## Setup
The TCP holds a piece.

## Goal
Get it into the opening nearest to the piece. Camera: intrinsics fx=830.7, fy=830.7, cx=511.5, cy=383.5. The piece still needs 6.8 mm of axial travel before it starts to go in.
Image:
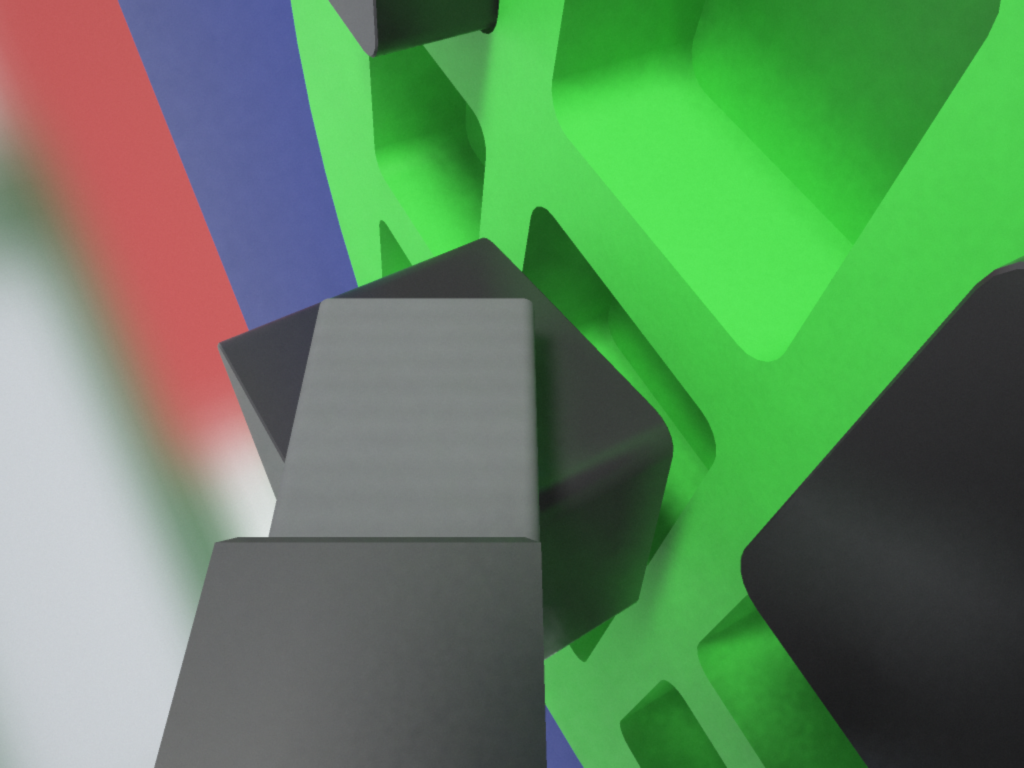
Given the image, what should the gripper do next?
Tilt the piece's back end 2° toward the top of the picture, pivoting on its leading end. Turn it 10° clockwise, as seen from its back end. Move the piece 1.6 mm toward the top of the picture and 2.9 mm to the far side. Then guide it straight in.
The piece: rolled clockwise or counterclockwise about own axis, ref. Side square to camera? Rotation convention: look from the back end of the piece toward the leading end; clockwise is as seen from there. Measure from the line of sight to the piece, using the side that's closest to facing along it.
Counterclockwise
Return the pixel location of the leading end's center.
(560, 425)
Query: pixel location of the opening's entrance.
(591, 397)
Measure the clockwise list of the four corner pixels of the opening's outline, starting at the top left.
(534, 191), (726, 443), (641, 575), (506, 368)
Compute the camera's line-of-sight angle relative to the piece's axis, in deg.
68°
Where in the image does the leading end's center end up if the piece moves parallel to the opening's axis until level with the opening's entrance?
(605, 404)
